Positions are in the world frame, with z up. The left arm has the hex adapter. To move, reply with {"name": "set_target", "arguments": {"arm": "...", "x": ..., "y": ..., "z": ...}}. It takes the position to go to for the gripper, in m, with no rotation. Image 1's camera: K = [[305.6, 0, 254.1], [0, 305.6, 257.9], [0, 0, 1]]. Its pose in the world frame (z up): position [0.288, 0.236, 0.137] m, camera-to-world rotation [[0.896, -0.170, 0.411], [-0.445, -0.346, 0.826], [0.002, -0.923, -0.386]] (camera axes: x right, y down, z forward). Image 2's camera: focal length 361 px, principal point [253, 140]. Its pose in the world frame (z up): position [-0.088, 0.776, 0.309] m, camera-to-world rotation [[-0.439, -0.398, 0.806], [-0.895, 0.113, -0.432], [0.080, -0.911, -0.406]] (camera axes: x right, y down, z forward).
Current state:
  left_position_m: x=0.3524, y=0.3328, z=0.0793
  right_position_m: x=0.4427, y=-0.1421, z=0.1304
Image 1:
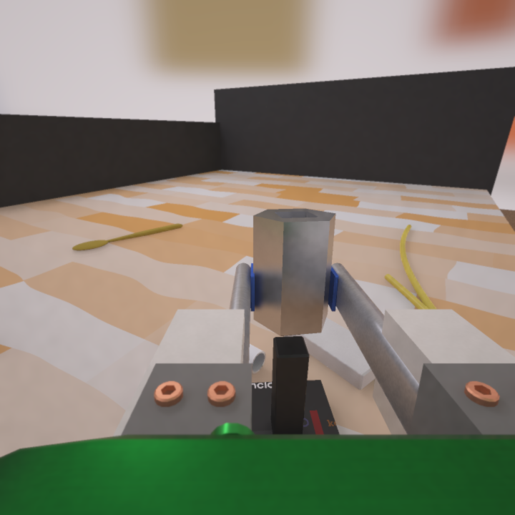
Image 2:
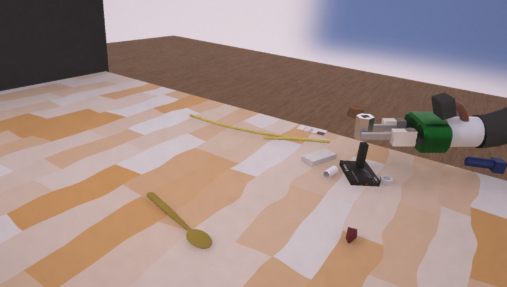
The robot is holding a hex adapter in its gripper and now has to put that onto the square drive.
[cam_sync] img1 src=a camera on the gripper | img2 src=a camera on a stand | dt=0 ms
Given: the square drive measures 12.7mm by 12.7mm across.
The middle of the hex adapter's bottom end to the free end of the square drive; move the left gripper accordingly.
{"name": "set_target", "arguments": {"arm": "left", "x": 0.3497, "y": 0.3280, "z": 0.0697}}

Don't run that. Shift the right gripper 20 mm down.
{"name": "set_target", "arguments": {"arm": "right", "x": 0.4427, "y": -0.1421, "z": 0.1104}}
